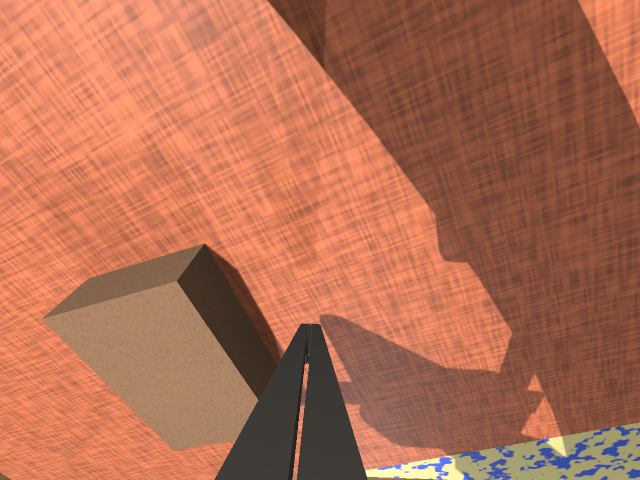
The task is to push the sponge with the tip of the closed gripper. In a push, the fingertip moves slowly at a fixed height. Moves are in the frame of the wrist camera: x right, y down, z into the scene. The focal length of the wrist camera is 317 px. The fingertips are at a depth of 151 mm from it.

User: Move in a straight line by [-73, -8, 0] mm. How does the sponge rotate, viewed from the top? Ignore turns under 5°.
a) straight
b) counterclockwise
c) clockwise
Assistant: b

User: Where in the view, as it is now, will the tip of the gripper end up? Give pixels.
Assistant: [156, 310]

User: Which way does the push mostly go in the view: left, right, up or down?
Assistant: left

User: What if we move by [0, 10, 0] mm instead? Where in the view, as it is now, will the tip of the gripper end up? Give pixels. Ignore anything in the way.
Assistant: [310, 347]

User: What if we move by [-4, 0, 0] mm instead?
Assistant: [301, 327]
